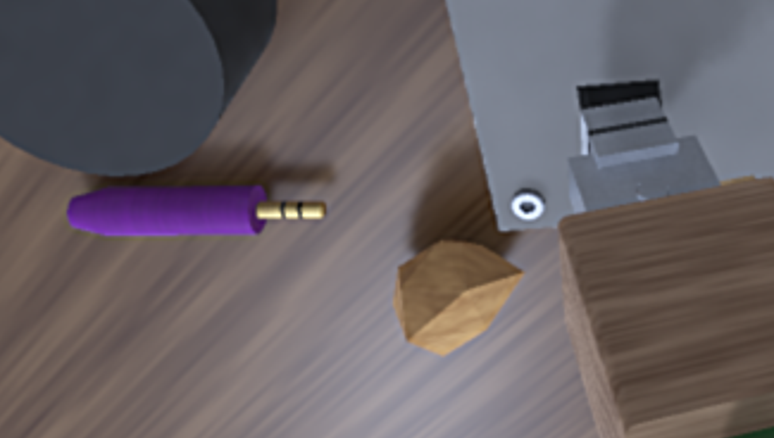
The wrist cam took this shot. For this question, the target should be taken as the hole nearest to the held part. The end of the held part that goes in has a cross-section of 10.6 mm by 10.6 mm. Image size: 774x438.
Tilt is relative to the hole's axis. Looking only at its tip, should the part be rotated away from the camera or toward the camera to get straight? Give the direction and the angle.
Away from the camera, 5°
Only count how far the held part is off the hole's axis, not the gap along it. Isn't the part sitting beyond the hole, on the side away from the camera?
No
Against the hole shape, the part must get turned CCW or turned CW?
CCW
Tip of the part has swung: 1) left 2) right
1
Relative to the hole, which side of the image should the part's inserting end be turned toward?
Right
